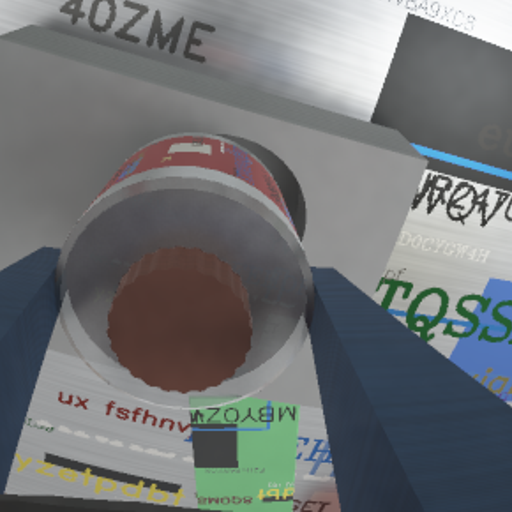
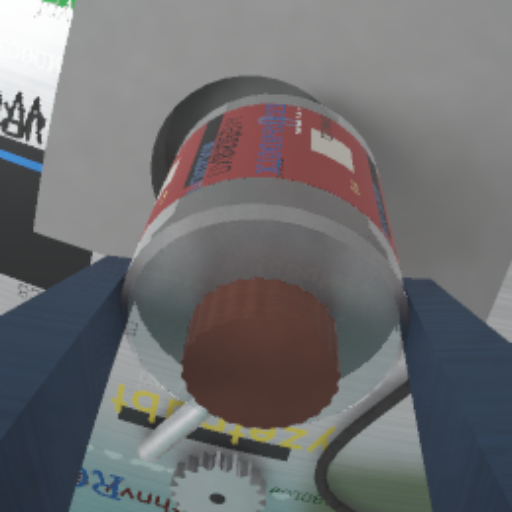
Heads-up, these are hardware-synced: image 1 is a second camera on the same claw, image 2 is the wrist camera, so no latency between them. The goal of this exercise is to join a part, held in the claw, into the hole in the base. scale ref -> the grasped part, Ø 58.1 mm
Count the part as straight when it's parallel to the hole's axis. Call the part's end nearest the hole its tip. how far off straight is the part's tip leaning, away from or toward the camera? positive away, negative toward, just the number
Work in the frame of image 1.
+7.6°
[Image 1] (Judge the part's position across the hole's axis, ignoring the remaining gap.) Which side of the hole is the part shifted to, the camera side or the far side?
The camera side, 1.4 mm.
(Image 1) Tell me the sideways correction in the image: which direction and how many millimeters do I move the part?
Right, 7.2 mm
